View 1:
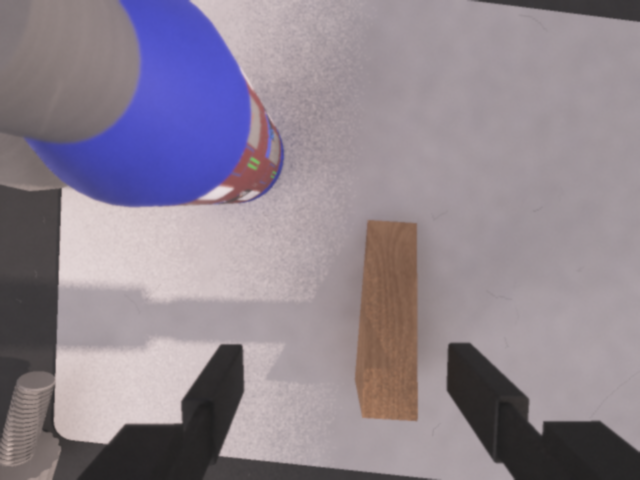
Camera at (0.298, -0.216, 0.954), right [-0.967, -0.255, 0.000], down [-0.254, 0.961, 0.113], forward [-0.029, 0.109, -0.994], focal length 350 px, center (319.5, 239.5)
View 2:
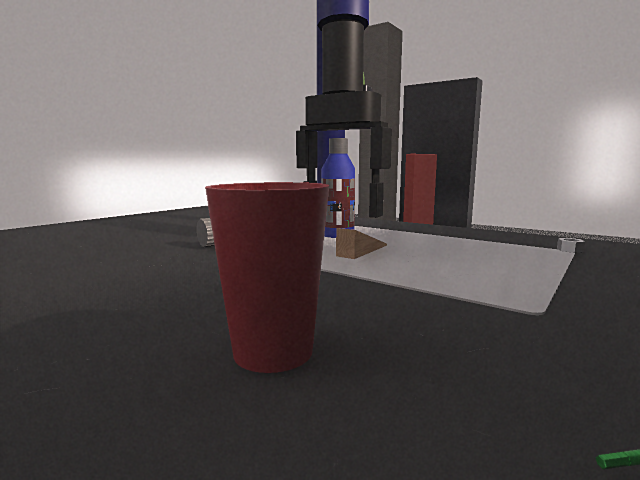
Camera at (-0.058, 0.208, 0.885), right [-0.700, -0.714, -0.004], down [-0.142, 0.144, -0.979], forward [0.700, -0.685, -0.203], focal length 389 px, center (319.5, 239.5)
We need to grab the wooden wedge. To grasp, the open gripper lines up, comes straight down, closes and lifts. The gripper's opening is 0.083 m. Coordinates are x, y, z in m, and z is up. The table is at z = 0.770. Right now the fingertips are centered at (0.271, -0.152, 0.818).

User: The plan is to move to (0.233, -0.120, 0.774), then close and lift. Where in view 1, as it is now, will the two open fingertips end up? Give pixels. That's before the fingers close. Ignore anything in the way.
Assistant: (315, 400) and (467, 399)

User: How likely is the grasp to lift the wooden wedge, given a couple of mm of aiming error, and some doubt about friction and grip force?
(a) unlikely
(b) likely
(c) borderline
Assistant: c

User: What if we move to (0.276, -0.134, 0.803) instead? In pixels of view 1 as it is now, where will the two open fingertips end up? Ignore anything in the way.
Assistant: (230, 387) and (412, 386)

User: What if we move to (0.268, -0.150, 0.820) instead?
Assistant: (248, 378) and (453, 377)

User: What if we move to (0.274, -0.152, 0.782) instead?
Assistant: (252, 333) and (414, 332)

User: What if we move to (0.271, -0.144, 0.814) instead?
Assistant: (241, 383) and (438, 381)

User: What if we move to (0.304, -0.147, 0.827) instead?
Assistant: (151, 371) and (368, 370)

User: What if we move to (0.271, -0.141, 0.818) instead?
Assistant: (238, 392) and (438, 391)
